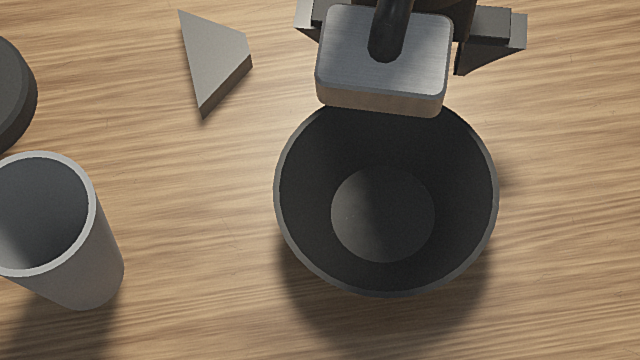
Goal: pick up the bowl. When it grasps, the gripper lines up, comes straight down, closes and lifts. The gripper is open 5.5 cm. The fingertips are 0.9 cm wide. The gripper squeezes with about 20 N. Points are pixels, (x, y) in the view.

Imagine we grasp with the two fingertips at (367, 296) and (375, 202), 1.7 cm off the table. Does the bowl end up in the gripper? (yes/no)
no
